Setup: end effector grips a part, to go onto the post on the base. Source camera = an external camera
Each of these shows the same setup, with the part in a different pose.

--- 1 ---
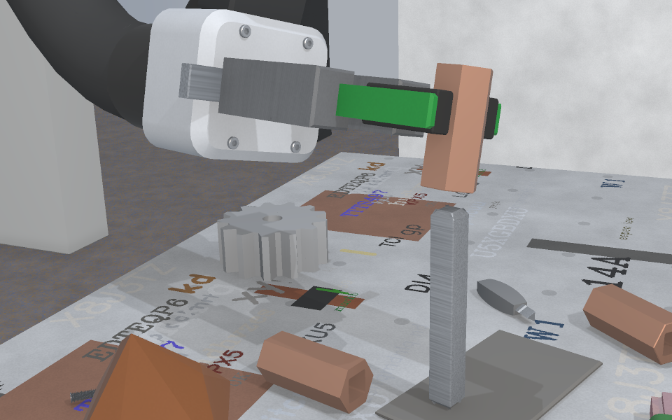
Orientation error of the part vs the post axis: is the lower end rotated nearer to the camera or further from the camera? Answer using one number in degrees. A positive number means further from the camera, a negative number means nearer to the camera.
-11.4
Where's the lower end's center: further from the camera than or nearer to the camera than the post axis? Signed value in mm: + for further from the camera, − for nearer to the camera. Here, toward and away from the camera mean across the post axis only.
2.6
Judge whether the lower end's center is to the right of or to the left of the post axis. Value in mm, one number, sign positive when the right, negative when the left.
-0.6
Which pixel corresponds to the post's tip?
(449, 208)
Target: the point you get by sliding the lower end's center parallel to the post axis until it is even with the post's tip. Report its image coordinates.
(448, 206)
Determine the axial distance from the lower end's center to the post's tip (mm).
6.2

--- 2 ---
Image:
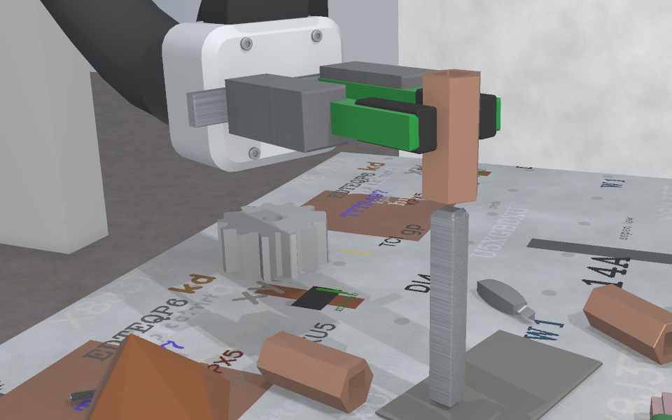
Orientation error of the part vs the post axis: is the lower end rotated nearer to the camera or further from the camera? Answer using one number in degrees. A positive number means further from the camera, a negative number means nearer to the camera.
-0.1
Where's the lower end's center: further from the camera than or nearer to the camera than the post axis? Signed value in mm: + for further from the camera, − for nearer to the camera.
0.0
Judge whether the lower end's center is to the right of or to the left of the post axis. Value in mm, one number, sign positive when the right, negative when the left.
0.0
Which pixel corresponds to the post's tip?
(449, 208)
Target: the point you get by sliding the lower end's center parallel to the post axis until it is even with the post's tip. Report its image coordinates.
(449, 208)
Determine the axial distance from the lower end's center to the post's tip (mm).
4.5

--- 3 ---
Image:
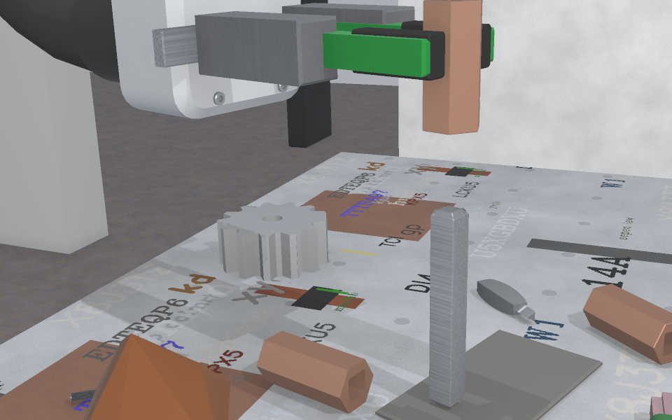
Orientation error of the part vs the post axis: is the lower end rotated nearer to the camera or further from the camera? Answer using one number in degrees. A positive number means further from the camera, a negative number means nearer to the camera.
0.0
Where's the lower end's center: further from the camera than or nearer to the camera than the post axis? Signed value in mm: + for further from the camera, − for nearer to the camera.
0.0
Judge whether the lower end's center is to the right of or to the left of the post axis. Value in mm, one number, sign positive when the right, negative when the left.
0.0
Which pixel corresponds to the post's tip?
(449, 208)
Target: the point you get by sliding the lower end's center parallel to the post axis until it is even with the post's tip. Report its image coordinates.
(449, 208)
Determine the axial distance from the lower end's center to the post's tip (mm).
27.3

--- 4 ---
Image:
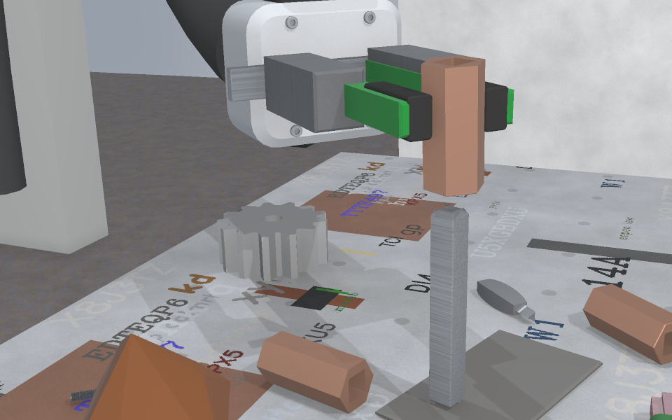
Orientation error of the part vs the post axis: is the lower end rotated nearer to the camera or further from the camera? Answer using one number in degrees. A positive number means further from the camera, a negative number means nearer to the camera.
3.2
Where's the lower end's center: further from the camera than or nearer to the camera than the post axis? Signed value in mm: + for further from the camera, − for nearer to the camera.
-6.1
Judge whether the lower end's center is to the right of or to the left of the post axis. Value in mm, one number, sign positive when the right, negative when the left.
1.2
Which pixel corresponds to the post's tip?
(449, 208)
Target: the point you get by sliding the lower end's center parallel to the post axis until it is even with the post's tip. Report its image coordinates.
(453, 214)
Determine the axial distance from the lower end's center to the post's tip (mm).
9.5

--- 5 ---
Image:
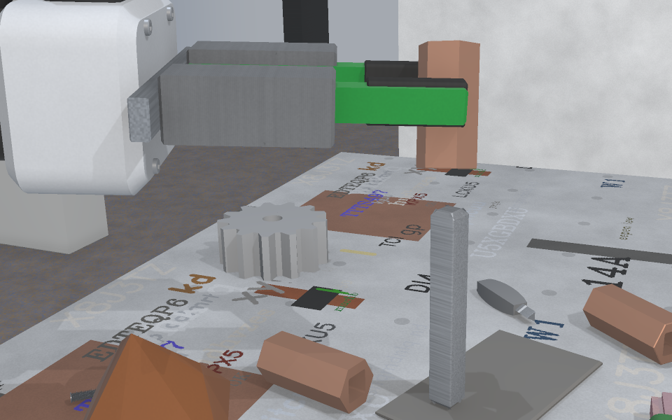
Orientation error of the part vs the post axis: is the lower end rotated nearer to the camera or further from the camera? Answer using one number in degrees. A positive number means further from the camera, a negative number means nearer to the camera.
-14.4
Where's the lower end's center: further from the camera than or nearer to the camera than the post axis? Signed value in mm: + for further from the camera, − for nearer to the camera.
1.1
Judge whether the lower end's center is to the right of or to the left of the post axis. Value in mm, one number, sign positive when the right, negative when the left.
-1.4
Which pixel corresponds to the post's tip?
(449, 208)
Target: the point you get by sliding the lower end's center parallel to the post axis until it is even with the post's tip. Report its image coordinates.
(445, 207)
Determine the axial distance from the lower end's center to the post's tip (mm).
13.6

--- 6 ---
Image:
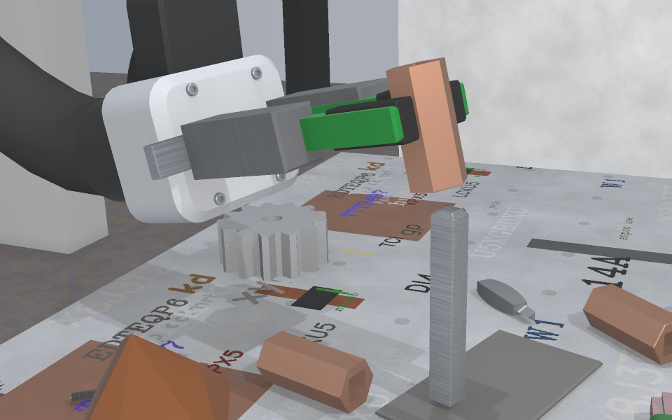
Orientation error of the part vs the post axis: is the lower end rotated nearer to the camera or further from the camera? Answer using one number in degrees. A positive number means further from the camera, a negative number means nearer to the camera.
-4.3
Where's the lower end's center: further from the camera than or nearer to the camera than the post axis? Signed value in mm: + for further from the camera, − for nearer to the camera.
-0.7
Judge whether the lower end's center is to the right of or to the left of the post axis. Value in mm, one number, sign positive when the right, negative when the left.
-3.6
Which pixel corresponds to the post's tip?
(449, 208)
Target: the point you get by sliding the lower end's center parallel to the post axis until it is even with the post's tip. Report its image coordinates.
(439, 209)
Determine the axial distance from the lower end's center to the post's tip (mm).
8.2
